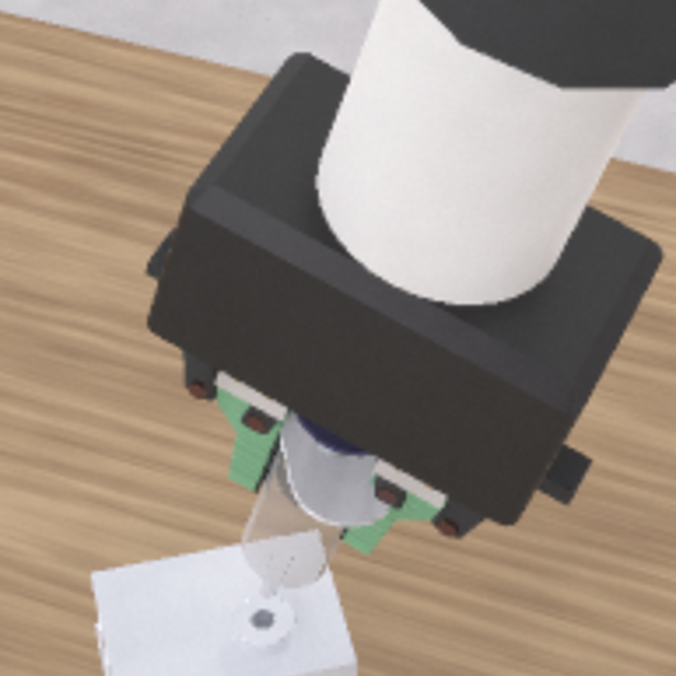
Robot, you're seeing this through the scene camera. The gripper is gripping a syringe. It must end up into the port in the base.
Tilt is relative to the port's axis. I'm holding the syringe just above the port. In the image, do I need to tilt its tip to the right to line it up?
Yes
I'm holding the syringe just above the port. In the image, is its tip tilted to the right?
No
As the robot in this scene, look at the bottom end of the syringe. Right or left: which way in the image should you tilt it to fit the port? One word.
right
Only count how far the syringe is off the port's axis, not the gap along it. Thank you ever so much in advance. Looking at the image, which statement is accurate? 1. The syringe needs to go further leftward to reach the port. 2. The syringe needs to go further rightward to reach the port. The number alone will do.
1
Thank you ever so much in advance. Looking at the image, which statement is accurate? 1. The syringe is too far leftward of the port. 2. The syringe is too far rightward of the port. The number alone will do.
2
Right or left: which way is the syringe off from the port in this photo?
It's off to the right.
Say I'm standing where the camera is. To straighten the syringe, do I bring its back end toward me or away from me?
Away
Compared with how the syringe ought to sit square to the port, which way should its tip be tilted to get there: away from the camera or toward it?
Toward it
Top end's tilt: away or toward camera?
toward
